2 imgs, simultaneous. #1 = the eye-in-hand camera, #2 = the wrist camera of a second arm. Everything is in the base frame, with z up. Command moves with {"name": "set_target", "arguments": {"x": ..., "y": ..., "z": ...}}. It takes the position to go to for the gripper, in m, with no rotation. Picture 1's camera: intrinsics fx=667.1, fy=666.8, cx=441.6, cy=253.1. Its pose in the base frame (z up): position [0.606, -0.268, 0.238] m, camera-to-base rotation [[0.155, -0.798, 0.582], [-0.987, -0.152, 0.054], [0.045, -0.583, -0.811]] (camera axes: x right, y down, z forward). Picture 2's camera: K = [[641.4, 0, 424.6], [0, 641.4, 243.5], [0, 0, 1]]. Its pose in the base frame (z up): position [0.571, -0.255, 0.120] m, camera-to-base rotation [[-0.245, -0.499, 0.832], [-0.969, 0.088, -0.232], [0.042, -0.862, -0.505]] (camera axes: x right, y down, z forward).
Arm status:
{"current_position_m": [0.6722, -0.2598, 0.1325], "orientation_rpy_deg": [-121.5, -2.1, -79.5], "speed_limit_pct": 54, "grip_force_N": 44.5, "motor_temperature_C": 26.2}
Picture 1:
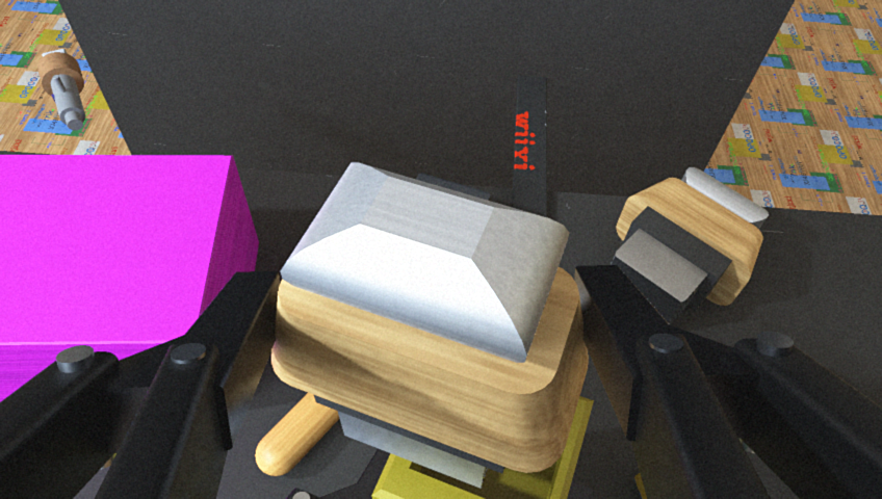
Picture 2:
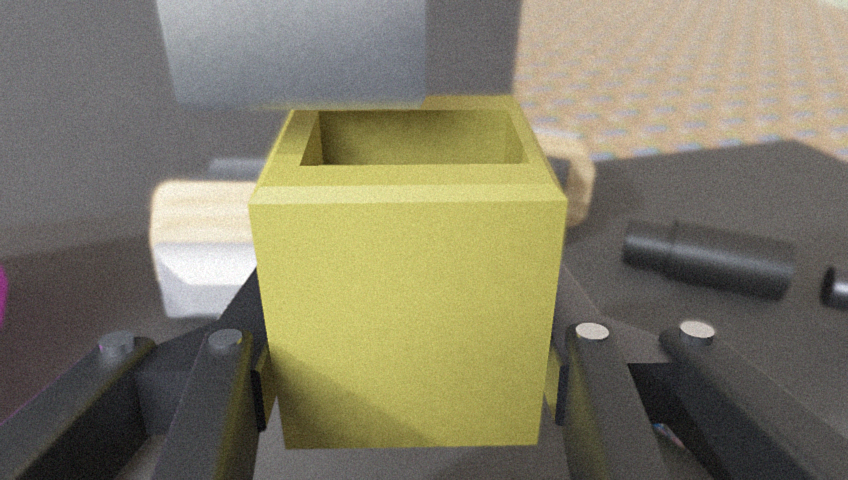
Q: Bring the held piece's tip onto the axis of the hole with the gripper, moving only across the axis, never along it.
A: {"name": "set_target", "arguments": {"x": 0.6704, "y": -0.2744, "z": 0.1331}}
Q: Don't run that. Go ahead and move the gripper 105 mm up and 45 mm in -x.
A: {"name": "set_target", "arguments": {"x": 0.6272, "y": -0.2598, "z": 0.2375}}
